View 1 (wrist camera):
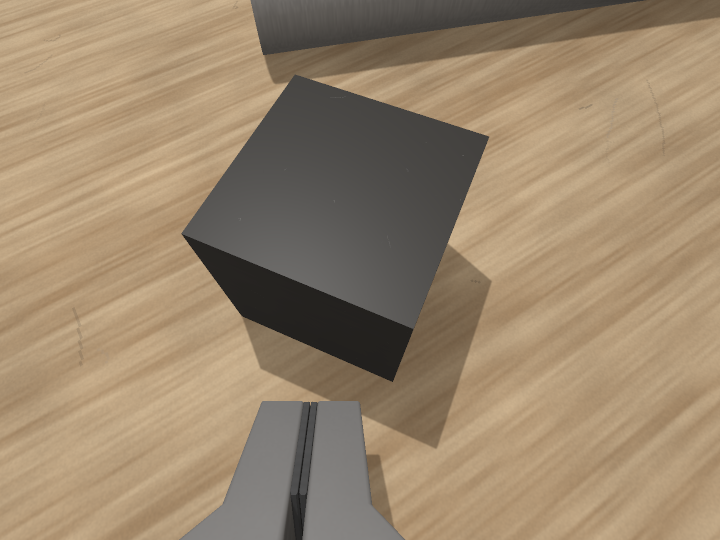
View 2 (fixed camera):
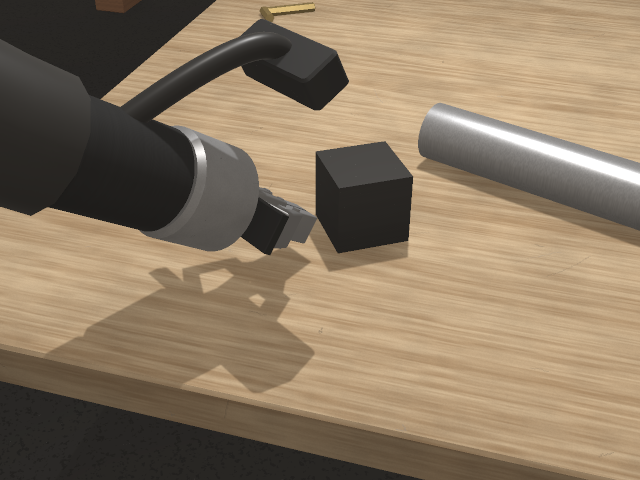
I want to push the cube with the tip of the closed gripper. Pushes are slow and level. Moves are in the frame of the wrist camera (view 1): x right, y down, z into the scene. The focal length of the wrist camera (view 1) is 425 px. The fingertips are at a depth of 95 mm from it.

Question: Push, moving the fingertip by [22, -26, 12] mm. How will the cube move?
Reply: It slides, and turns counterclockwise by about 30° (seen from above).

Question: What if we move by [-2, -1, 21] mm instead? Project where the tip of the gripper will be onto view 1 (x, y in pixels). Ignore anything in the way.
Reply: [314, 397]

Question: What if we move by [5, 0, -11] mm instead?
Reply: [331, 452]

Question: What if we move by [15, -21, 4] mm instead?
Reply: [377, 334]

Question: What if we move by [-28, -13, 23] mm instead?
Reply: [220, 352]

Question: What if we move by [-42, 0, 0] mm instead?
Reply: [125, 431]
